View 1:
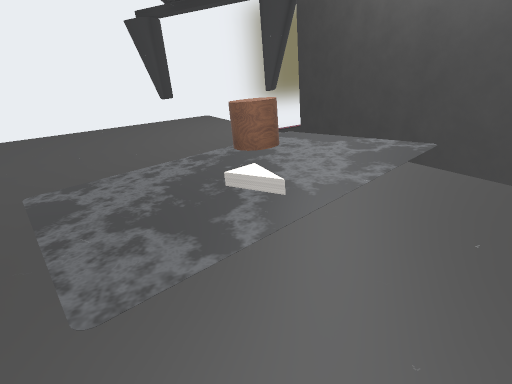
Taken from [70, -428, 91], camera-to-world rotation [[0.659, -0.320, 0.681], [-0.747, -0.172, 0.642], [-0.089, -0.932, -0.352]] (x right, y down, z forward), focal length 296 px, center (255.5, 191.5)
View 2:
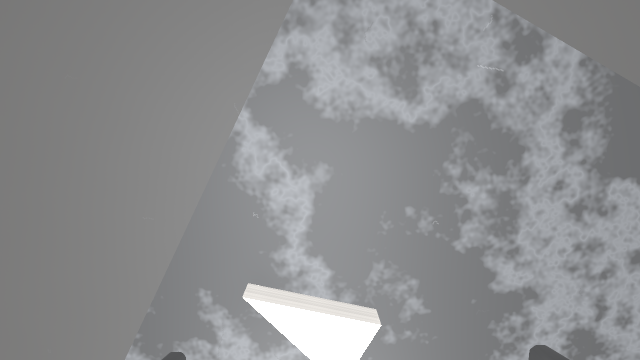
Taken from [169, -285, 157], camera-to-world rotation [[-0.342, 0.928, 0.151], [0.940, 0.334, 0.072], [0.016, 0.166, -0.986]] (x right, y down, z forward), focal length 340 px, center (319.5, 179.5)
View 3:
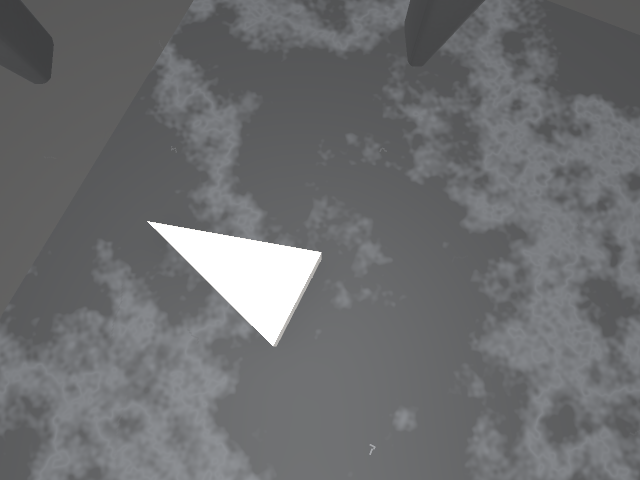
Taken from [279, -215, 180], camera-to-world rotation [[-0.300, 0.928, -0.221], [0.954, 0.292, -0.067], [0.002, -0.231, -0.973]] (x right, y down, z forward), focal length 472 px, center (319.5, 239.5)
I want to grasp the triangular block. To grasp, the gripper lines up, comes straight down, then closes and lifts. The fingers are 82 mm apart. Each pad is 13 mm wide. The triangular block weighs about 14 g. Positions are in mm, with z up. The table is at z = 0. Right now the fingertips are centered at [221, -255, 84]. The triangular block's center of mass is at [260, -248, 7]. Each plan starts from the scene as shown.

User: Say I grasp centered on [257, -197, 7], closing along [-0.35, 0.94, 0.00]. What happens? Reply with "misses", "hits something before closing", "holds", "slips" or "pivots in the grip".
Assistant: hits something before closing

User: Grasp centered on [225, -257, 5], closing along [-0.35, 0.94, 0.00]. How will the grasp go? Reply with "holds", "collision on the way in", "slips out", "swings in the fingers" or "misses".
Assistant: misses

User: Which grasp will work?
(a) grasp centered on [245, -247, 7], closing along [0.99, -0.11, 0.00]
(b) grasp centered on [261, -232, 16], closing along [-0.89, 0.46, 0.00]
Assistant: (a)

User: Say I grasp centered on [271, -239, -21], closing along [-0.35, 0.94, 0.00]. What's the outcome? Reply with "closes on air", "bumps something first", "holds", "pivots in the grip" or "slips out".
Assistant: bumps something first

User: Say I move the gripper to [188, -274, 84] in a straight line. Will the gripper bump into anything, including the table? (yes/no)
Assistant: no
